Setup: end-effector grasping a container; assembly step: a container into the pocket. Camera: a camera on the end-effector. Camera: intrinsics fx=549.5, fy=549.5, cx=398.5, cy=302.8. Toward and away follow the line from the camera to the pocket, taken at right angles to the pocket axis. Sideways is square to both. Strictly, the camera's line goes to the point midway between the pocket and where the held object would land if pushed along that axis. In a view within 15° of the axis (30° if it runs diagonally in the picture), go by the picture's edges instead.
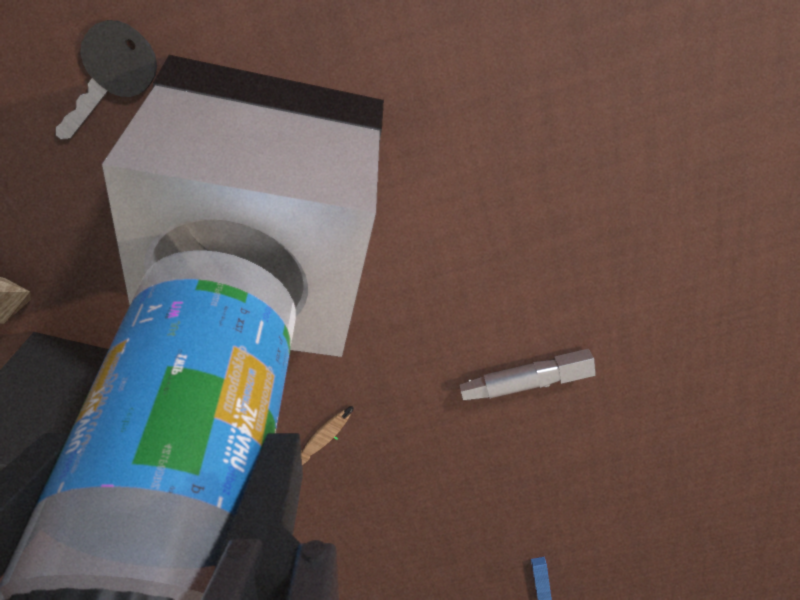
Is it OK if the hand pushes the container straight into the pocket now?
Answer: Yes. It's lined up and straight, so slide it straight in.
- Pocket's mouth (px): (228, 282)
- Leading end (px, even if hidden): (221, 303)
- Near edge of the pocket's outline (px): (244, 229)
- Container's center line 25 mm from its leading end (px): (203, 359)
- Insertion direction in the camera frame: [0.00, -0.73, 0.69]
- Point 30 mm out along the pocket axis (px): (208, 346)
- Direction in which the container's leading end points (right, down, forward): [0.00, -0.73, 0.69]
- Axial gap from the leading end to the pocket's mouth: 10 mm
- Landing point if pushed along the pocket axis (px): (227, 283)
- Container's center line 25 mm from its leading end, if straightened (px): (203, 359)
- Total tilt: 0 deg
